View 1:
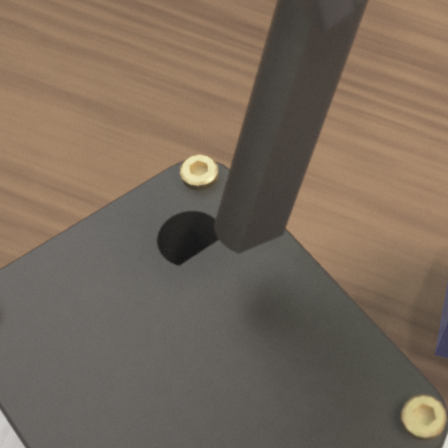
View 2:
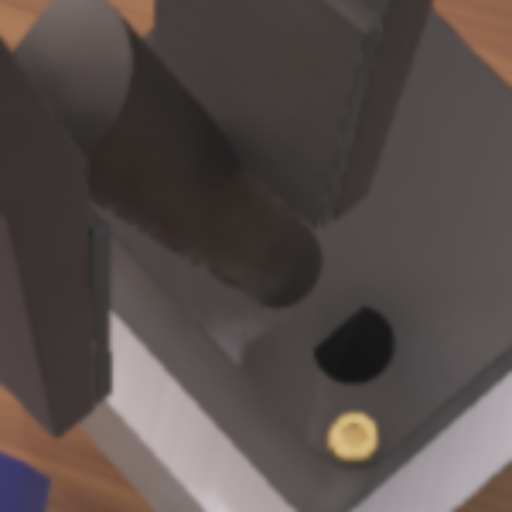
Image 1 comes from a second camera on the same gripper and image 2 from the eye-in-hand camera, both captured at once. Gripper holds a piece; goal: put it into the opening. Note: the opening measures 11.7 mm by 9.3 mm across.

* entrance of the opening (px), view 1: (190, 238)
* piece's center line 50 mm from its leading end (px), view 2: (182, 182)

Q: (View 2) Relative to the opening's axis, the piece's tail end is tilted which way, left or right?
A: left
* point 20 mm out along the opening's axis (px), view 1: (176, 171)
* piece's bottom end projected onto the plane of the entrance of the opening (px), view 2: (272, 303)
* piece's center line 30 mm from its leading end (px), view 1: (298, 79)
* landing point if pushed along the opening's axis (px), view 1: (253, 272)
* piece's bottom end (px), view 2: (279, 264)
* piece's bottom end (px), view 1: (249, 231)
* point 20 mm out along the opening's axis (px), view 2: (376, 289)

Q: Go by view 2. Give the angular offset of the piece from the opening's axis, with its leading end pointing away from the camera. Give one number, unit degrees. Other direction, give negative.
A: 18
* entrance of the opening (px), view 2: (353, 344)

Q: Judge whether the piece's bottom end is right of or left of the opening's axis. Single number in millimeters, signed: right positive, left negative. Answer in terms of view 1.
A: 9.9

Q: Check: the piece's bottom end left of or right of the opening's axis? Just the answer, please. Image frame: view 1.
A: right
